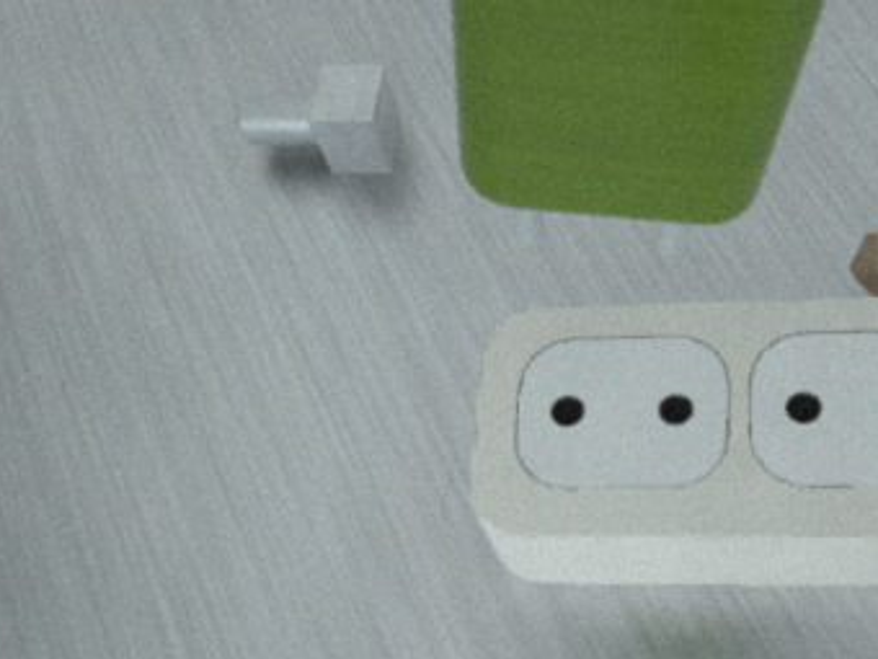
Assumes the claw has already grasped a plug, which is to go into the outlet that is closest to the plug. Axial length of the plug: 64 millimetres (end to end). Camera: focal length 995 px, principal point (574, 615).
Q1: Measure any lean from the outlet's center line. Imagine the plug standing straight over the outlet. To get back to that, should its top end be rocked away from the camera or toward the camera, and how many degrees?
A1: Away from the camera, 3 degrees.
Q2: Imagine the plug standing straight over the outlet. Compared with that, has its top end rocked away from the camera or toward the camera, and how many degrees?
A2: Toward the camera, 3 degrees.
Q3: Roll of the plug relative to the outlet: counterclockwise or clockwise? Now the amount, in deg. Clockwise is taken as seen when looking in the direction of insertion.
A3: 0 degrees
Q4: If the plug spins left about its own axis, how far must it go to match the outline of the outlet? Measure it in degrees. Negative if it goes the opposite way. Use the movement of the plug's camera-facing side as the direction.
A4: 0
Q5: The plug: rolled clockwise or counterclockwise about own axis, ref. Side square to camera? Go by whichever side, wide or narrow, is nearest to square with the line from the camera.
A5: counterclockwise
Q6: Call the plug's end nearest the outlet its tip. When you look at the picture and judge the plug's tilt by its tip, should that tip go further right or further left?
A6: The tip should go further right.
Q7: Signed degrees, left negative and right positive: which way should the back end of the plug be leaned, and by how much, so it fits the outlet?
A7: -11°
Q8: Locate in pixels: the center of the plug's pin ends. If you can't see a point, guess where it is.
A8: (597, 239)
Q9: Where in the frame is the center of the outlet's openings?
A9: (621, 410)
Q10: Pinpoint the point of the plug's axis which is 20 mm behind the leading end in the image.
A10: (613, 125)
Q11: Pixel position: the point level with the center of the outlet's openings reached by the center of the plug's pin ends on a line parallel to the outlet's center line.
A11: (623, 410)
